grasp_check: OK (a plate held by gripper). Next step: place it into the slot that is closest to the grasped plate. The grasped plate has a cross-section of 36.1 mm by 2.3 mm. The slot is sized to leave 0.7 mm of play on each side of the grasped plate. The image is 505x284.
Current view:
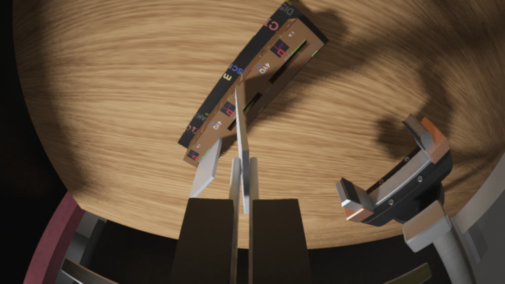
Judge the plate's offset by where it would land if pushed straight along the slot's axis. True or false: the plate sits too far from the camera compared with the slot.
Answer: False
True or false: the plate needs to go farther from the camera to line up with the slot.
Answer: True
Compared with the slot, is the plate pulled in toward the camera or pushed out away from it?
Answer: Pulled in
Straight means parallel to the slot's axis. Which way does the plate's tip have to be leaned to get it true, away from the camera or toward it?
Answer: Toward
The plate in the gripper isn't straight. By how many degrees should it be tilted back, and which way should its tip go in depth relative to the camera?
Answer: 2°, tip toward the camera
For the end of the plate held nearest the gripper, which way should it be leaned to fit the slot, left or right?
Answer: left
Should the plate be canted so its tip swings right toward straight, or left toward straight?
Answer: Right
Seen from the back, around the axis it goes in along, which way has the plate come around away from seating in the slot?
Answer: Counterclockwise
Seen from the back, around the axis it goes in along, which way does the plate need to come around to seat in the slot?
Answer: Clockwise
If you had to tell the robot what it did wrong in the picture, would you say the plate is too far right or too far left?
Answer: I'd say it's too far left.
